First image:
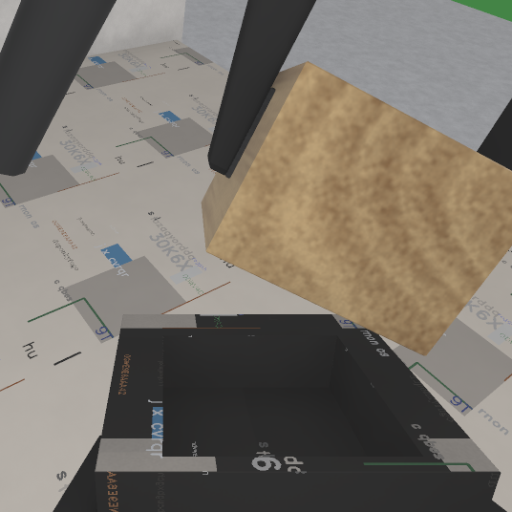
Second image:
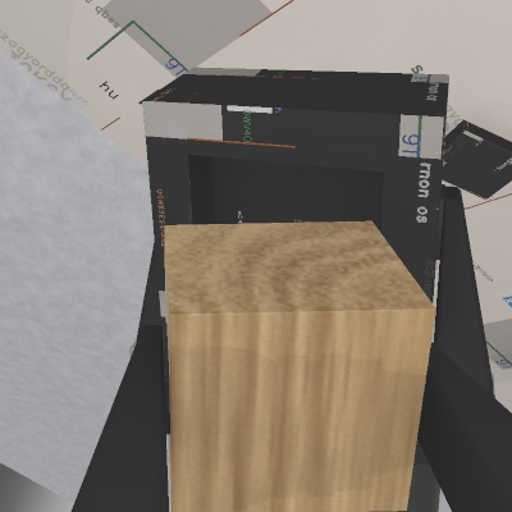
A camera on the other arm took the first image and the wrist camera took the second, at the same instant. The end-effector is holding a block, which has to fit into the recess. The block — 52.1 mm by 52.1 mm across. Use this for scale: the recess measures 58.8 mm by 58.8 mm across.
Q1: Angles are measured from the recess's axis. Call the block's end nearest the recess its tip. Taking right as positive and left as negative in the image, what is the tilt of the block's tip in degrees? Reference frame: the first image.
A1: -24°

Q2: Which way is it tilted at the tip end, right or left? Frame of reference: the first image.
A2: left

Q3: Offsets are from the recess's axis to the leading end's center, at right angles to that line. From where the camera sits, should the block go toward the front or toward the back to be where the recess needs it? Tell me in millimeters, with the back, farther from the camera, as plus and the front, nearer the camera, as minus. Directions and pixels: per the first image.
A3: -2.0 mm

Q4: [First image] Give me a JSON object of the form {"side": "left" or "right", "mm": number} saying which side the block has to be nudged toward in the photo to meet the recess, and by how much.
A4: {"side": "left", "mm": 3.7}

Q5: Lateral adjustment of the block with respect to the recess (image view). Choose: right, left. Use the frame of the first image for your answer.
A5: Left

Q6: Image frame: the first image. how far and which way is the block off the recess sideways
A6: 3.7 mm right
